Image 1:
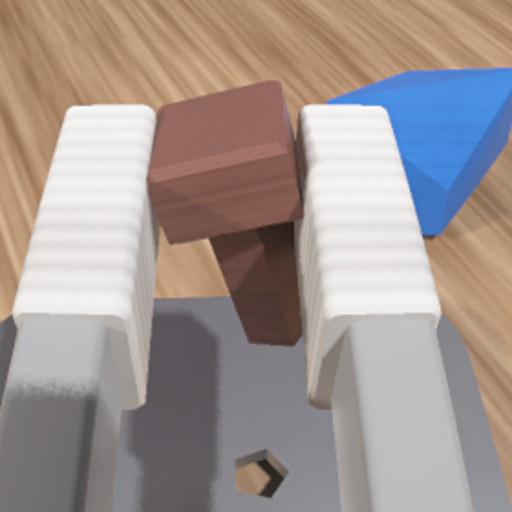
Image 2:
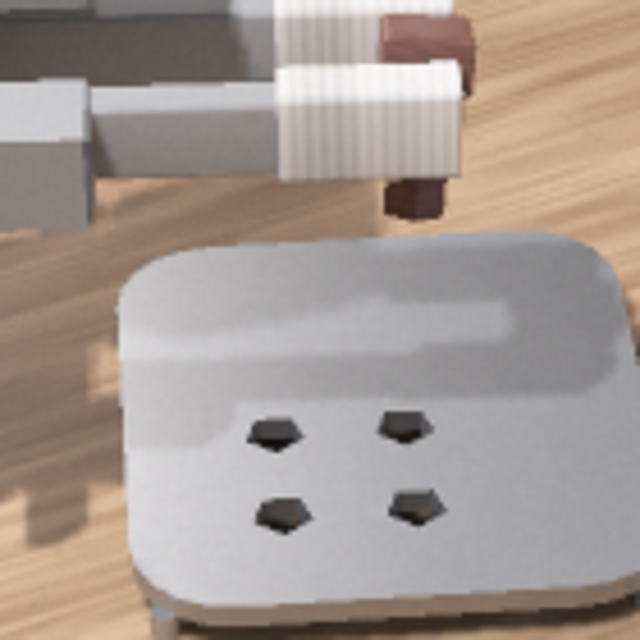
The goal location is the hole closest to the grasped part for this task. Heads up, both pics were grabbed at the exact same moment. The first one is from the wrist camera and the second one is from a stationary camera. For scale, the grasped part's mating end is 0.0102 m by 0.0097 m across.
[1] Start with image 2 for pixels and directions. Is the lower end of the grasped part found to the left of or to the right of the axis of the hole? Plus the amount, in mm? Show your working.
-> Tip at [412, 212], hole at [405, 426]
Gap along the axis ≈ 45.8 mm
Pushed straight in, it lands at [413, 430]
Its miss has a component of 8.4 px right
Scale that way ≈ 5.66 px/mm
Offset = 8.4 / 5.66 = 1.5 mm
=> right, 1.5 mm

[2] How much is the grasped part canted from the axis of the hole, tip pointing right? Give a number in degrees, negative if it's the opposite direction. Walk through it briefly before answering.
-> Tip at [412, 212]
30 mm back along its center line: [427, 38]
If it were straight, that would be at [412, 58]
The difference has a component of 15.3 px right
At about 6.1 px/mm, that's 15.3 / 6.1 = 2.5 mm
Its top leans asin(2.5 / 30) = 5° that way, so its tip points left
=> -5

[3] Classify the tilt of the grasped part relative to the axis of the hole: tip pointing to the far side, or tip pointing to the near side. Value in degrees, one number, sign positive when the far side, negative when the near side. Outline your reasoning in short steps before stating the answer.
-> If it were straight, the grasped part would be seen about 56° from end-on
It's seen about 72° from end-on
Its top leans 72 - 56 = 16° to the far side, so its tip points to the near side
=> -16

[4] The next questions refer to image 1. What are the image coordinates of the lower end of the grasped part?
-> [279, 320]

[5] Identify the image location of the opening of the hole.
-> [259, 473]

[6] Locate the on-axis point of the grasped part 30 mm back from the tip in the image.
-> [219, 139]

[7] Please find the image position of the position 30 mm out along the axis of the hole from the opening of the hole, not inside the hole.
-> [267, 390]

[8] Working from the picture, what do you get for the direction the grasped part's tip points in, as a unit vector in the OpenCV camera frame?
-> [0.27, 0.77, 0.58]

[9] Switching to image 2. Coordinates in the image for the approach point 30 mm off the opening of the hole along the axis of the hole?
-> [404, 286]

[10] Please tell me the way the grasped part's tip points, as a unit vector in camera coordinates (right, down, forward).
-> [-0.06, 0.90, 0.43]

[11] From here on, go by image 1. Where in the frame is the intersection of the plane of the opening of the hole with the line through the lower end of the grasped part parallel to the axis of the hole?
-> [265, 466]

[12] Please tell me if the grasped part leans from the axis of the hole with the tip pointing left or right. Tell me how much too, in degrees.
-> right, 16°

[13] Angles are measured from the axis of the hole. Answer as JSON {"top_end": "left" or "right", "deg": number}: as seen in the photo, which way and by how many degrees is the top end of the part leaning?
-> {"top_end": "left", "deg": 16}

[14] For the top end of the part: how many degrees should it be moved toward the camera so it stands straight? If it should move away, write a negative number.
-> +4°

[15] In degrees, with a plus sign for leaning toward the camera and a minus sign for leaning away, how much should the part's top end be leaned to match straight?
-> +4°
